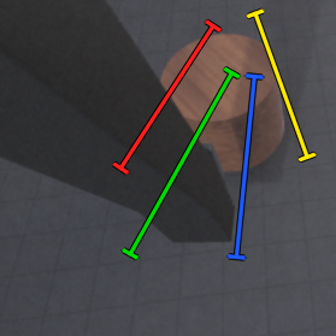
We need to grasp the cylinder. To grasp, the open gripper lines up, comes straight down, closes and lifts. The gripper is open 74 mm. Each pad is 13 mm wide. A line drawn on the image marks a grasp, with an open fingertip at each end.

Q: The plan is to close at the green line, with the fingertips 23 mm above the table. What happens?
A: A finger hits the cylinder on the way in.
